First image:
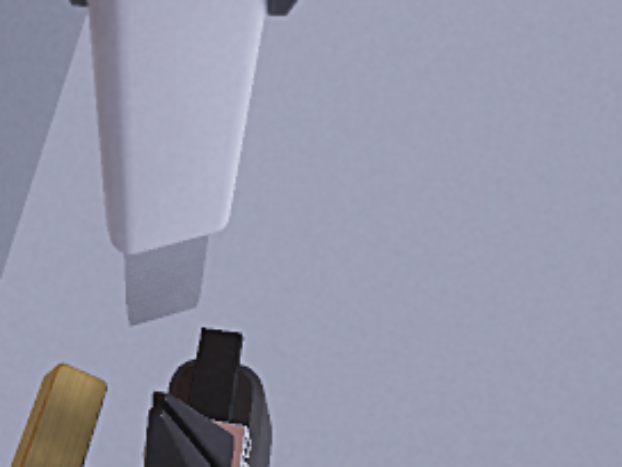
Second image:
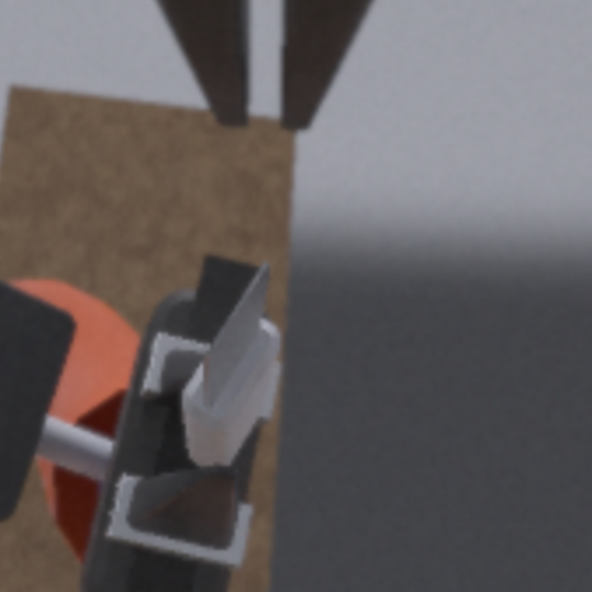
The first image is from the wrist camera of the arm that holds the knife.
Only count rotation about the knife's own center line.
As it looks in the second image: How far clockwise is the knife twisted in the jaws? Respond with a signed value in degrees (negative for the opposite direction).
20.0
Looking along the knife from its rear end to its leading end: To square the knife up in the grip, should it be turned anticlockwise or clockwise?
clockwise
